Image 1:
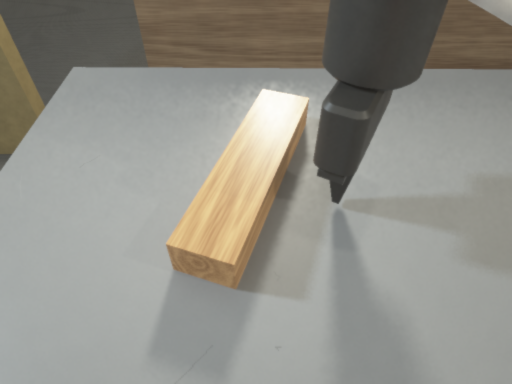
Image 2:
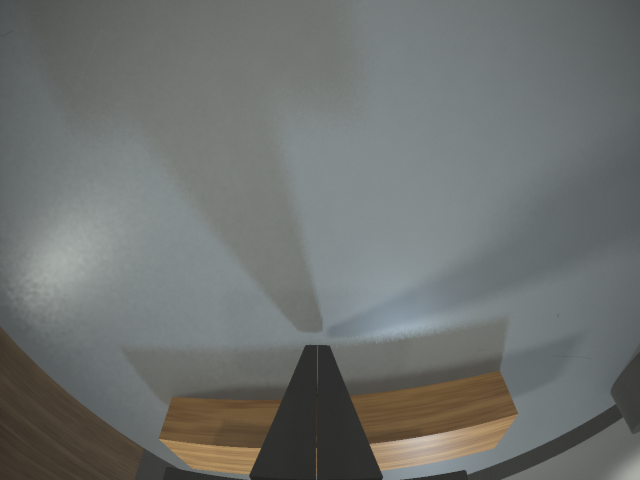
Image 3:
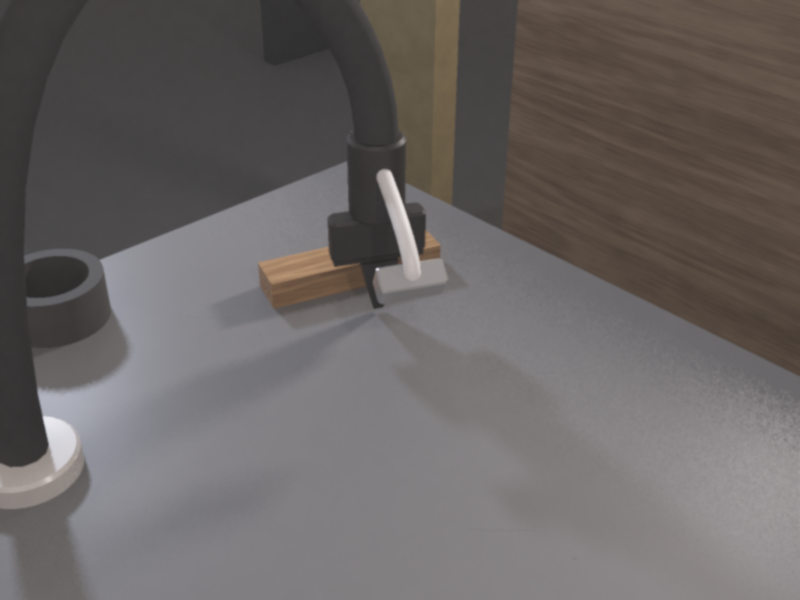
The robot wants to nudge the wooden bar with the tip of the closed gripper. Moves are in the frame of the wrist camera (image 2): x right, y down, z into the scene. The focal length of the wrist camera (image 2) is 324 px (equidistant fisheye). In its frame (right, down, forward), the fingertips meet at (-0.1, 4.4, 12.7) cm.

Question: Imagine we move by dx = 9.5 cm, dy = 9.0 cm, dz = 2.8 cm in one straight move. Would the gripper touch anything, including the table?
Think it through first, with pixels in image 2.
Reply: Path of the gripper's tip: (317, 348) to (471, 455)
Height above the table: 0.5 cm to 2.6 cm
After 5.4 cm, a finger hits the wooden bar at (416, 437).
Answer: Yes

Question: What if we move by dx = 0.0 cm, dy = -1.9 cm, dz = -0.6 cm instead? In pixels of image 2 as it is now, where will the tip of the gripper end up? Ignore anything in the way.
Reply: (317, 307)

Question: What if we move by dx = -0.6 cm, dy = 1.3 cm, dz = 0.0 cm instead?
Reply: (302, 377)

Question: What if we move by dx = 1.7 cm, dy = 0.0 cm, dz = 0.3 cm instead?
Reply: (357, 345)

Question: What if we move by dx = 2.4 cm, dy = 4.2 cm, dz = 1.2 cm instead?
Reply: (367, 418)
